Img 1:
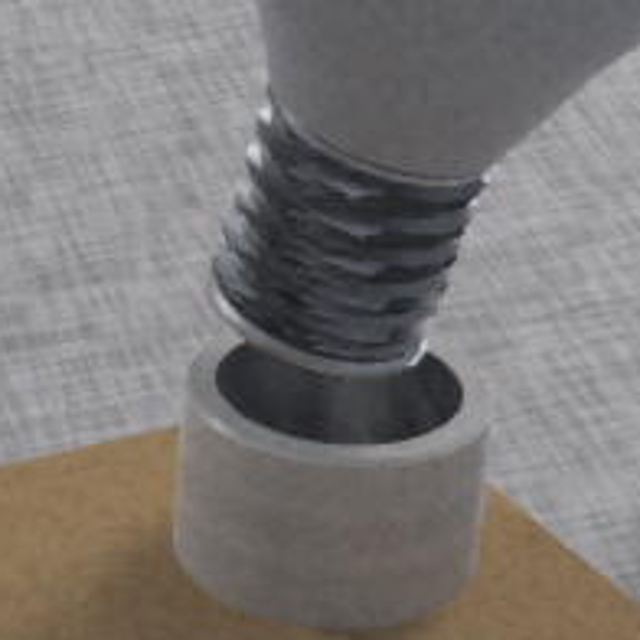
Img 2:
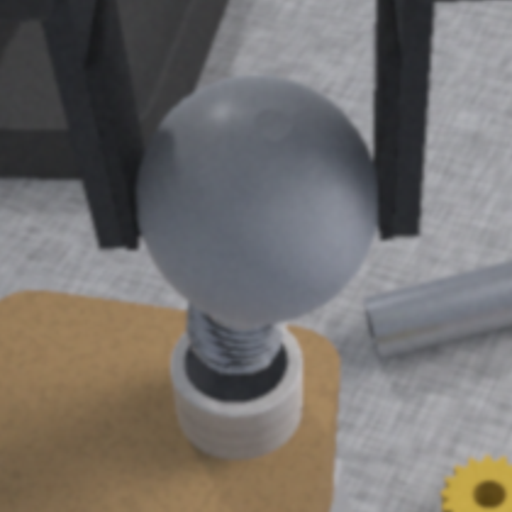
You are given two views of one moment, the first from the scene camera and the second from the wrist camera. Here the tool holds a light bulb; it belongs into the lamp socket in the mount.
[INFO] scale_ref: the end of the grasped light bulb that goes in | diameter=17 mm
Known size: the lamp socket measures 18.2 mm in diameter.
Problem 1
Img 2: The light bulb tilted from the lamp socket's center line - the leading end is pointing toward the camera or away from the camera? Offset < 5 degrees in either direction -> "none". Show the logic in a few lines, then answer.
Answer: If it were straight, the light bulb would be seen about 40° from end-on
It's seen about 29° from end-on
Its tail end leans 40 - 29 = 11° toward the camera, so its leading end points away from the camera
Answer: away
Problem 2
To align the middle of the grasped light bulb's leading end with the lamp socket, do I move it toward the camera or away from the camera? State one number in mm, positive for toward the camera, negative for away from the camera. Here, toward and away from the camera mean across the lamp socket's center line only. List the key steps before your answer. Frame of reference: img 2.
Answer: Img 2: leading end at (234, 332), lamp socket at (236, 361)
Img 1: leading end at (312, 318), lamp socket at (339, 384)
Let g be the gap along the axis, d the offset away from img 2's camera, and s the offset to the right in img 2
s ≈ 0.0 mm
In img 2 it looks 4.9 mm out along the axis: 0.62 g + 0.79 d = 4.9
In img 1 it looks 4.5 mm out along the axis: 0.89 g + 0.3 d + 0.36 s = 4.5
Solving: g = 4.0 mm, d = 3.0 mm
Answer: +3.0
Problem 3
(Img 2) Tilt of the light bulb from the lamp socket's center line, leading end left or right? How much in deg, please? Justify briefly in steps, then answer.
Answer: Leading end at (234, 332)
50 mm back along its center line: (269, 144)
If it were straight, that would be at (216, 89)
The difference has a component of 47.9 px right
At about 7.68 px/mm, that's 47.9 / 7.68 = 6.2 mm
Its tail end leans asin(6.2 / 50) = 7° that way, so its leading end points left
Answer: left, 7 degrees
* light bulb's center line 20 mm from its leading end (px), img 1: (399, 73)
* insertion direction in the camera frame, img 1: [-0.08, 0.80, 0.59]
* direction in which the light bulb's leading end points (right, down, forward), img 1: [-0.31, 0.74, 0.59]
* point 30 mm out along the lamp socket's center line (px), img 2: (227, 236)
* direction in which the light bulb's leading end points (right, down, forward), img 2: [-0.14, 0.36, 0.92]
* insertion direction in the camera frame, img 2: [0.00, 0.53, 0.85]
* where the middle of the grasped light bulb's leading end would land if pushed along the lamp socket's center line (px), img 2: (235, 347)
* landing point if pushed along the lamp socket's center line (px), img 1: (308, 368)
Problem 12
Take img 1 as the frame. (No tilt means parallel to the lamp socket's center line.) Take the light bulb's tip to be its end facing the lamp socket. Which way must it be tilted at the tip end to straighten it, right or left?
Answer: right
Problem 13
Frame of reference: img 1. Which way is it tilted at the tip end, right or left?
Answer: left
